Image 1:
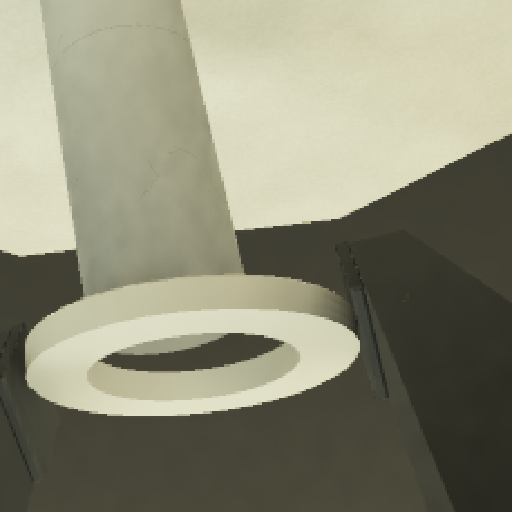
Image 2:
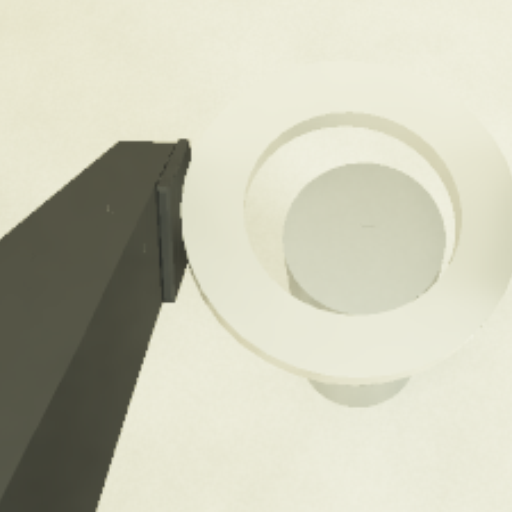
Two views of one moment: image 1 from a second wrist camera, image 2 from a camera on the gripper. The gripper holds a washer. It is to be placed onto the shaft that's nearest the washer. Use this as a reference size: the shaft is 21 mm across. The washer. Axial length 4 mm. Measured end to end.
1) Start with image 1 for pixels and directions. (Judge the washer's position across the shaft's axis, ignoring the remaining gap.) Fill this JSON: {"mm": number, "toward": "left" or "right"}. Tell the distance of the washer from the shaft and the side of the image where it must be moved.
{"mm": 2.0, "toward": "left"}

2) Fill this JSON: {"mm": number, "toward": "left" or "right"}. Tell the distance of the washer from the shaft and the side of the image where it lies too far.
{"mm": 2.0, "toward": "right"}

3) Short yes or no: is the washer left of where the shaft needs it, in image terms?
No

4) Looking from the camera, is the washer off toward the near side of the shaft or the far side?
Far side

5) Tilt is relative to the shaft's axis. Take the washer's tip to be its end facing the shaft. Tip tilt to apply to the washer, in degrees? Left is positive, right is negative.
+5.6°
